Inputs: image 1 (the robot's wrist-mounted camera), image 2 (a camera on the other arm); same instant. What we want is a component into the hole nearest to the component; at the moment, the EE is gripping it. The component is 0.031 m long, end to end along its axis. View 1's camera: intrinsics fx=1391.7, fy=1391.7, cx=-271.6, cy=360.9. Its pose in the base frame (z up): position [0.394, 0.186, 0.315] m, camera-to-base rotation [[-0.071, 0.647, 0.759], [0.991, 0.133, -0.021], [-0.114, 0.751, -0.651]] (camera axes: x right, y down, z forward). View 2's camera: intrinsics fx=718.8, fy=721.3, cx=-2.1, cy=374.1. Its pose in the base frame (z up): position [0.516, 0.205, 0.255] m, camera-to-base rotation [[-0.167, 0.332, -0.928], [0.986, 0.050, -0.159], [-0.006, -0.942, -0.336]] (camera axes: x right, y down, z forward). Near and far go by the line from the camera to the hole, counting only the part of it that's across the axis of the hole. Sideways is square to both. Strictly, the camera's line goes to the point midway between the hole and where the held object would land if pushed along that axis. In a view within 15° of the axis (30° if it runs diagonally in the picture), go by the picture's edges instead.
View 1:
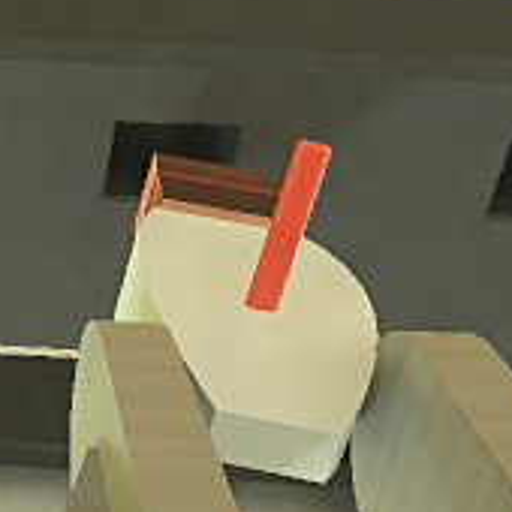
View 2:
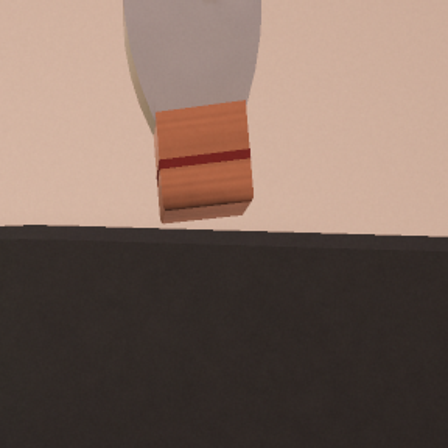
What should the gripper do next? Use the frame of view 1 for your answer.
Swing the component's tail end 3 degrees to the right and 9 degrees away from the viewer, pivoting on its tip. Turn it 5 degrees anticlockwise, as seen from its tail end. Shift the component 1.0 mm to the left and 1.5 mm toward the viewer. Then slide it straight in.
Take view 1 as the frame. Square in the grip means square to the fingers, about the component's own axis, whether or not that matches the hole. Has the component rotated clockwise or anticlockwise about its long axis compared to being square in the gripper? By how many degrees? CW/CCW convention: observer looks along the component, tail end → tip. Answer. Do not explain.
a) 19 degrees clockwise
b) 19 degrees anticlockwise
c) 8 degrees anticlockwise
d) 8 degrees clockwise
d
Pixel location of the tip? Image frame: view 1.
[203, 198]
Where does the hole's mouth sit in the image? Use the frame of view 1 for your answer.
[171, 163]
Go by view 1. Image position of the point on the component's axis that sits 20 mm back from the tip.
[241, 337]
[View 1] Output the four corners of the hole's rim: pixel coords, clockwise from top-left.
[117, 122], [241, 128], [224, 203], [103, 196]
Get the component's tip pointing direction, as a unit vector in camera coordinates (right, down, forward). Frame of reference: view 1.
[0.20, -0.45, 0.87]
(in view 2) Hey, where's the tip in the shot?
[205, 213]
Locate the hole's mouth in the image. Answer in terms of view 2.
[183, 250]
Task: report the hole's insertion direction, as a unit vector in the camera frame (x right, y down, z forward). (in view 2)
[-0.04, 1.00, 0.07]
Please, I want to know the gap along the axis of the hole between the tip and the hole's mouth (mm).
3.2 mm
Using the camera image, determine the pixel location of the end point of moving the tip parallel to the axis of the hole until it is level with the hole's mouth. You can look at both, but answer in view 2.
[202, 250]
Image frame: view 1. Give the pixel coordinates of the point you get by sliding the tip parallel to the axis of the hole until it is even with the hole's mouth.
[193, 176]
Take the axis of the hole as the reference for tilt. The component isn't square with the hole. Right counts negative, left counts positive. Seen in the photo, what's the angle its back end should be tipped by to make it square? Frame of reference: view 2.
-8°
